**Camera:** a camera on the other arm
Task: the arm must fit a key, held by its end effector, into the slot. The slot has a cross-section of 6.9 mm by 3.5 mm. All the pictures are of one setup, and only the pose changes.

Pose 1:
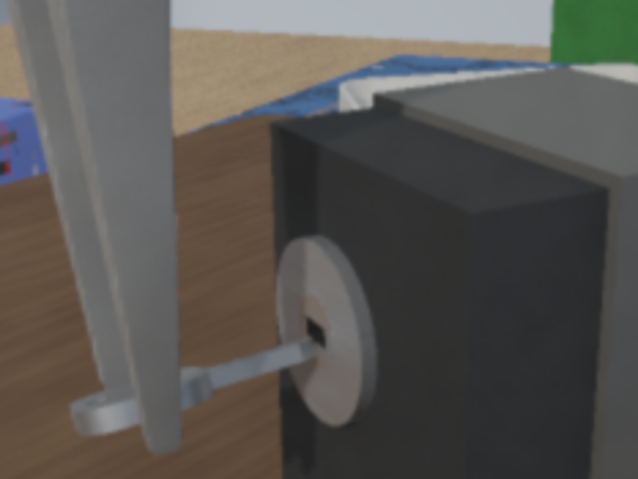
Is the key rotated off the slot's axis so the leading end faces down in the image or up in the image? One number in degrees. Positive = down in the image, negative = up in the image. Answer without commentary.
-5

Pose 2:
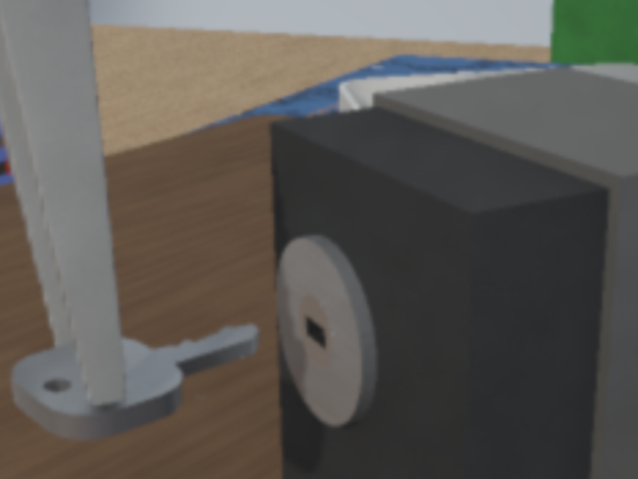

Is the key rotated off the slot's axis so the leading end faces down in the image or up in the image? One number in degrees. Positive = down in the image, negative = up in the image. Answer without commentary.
-5

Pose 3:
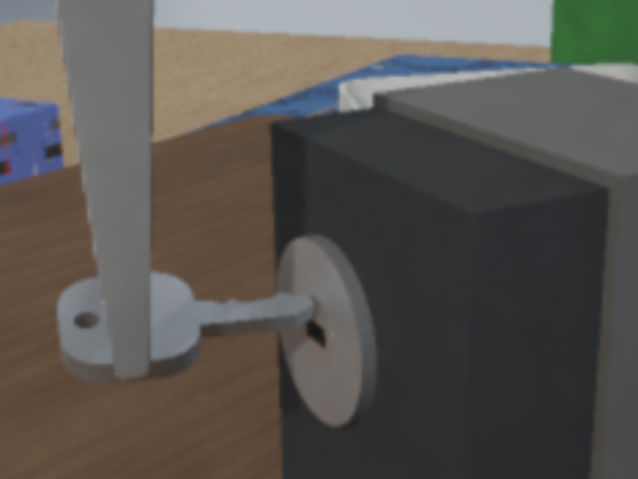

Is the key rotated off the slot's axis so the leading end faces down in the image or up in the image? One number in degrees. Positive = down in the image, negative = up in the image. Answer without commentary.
6

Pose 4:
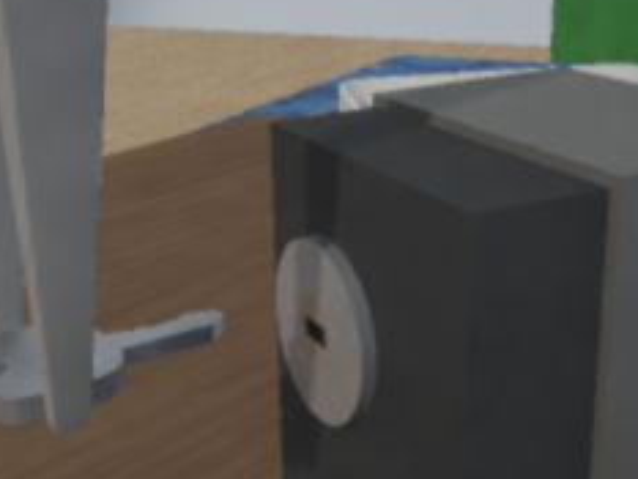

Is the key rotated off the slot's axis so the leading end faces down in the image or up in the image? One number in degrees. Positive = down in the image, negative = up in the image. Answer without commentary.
-3

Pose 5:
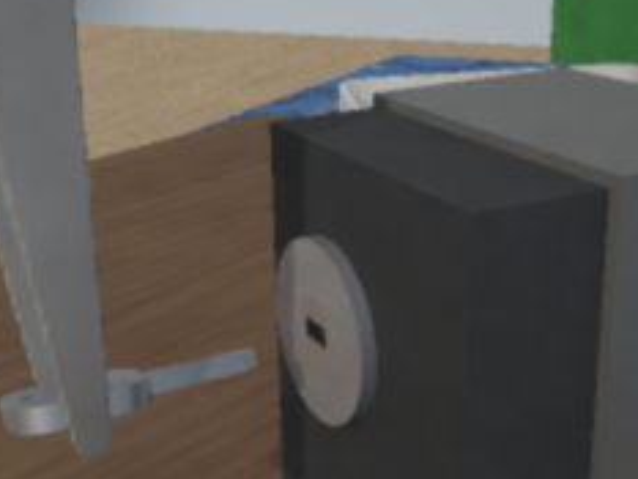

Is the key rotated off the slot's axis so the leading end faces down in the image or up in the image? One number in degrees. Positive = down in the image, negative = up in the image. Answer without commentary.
-2

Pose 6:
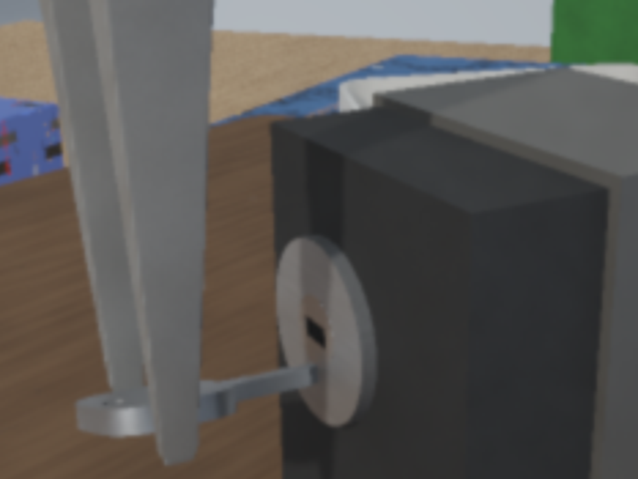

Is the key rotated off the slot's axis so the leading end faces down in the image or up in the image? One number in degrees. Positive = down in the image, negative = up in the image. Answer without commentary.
1

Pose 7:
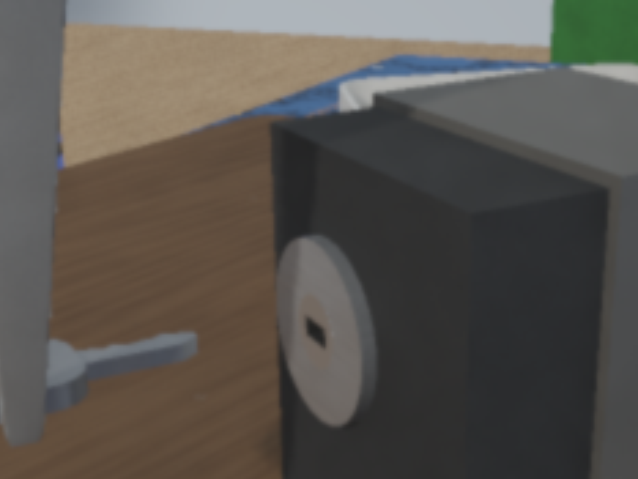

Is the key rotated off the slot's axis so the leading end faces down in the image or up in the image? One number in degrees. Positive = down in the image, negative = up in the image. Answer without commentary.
0

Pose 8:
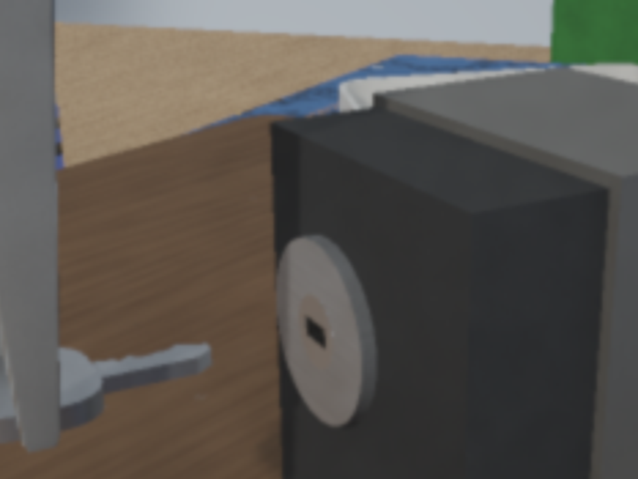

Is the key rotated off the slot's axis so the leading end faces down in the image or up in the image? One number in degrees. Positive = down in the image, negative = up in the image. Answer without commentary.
0
